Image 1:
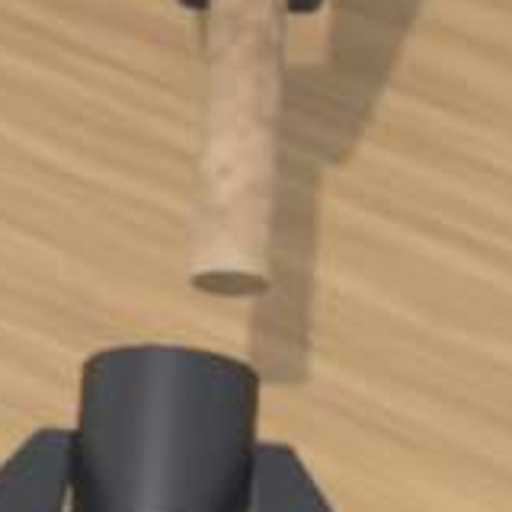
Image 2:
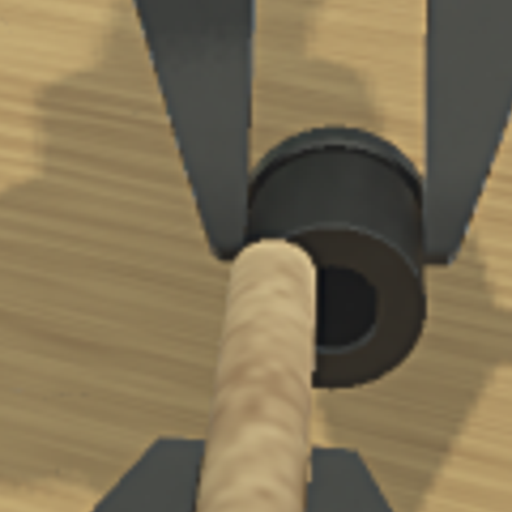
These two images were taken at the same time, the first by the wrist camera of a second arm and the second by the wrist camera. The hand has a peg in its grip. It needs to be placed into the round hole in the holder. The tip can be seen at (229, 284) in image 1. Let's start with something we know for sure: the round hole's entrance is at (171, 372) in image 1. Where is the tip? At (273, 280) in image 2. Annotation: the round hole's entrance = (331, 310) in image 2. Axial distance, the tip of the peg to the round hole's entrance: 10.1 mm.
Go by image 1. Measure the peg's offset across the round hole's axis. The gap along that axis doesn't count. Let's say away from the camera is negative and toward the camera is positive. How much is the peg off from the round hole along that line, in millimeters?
+10.1 mm
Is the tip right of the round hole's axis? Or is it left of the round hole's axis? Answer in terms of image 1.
right
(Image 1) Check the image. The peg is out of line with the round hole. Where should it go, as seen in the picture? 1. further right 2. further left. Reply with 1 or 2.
2
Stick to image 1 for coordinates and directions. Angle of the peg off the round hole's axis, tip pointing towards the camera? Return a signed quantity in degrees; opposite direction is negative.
-2
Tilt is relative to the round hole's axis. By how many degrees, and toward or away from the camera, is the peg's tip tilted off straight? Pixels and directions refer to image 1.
2 degrees, away from the camera.
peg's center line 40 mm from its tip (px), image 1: (247, 15)
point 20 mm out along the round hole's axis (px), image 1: (181, 241)
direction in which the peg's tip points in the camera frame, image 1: [-0.07, 0.98, -0.17]
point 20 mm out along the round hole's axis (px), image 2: (329, 389)
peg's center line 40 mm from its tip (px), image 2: (256, 449)
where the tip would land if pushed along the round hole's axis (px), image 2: (276, 243)
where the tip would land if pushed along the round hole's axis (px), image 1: (224, 354)
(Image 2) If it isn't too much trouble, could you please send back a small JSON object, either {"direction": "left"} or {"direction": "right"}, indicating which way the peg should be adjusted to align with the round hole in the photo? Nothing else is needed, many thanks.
{"direction": "right"}
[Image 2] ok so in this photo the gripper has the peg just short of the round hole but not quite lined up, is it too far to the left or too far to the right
too far to the left
